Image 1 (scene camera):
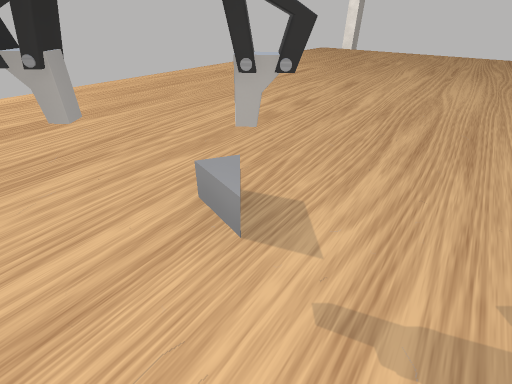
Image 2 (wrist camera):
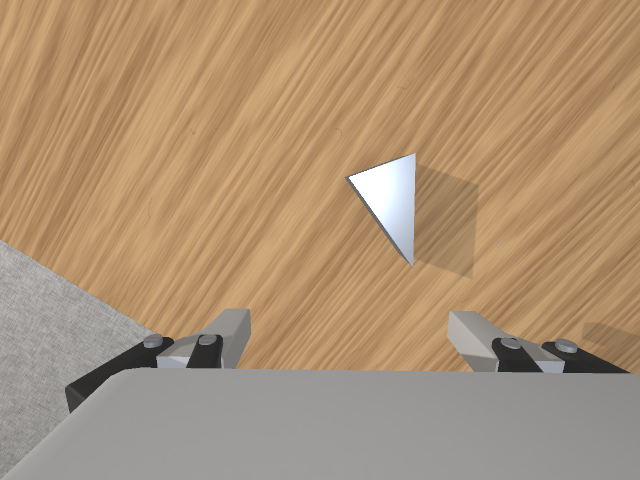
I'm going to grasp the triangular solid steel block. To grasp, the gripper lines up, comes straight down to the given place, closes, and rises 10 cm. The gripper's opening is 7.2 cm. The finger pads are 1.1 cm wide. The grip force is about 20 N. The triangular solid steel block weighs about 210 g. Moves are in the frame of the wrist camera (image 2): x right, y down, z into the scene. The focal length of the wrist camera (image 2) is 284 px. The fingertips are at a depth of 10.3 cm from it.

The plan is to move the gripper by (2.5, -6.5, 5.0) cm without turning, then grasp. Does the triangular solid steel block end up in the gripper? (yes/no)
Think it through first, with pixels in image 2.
Open fingertips: (319, 176) and (452, 177)
Their height above the table: 1.1 cm
Way in: clear.
The fingers overlap it by 1.8 cm from their tips.
Width at the pads: 3.0 cm
Once gripped, the pads press on it head-on.
Weight: about 210 g
Center of mass: (386, 198), 1.3 cm horizontally from the middle of where it's gripped
The pads can hold that.
Answer: yes

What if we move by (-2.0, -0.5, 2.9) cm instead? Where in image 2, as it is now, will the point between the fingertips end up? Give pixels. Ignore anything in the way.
(300, 294)
